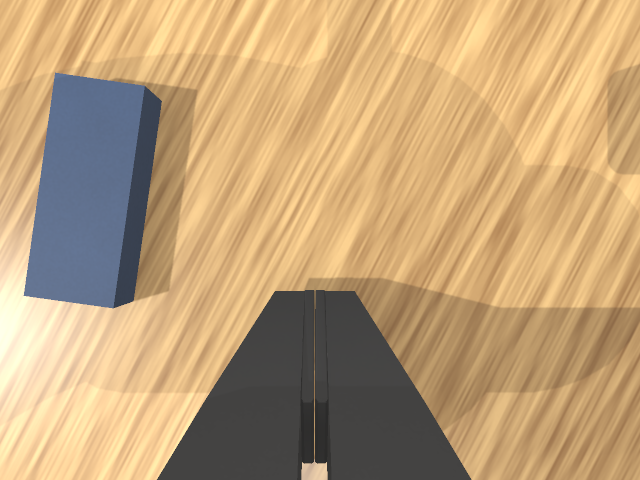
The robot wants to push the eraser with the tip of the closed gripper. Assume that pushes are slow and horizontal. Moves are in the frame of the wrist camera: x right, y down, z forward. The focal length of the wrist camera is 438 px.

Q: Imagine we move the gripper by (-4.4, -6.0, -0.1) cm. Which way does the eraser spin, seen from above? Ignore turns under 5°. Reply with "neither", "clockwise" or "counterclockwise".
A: counterclockwise
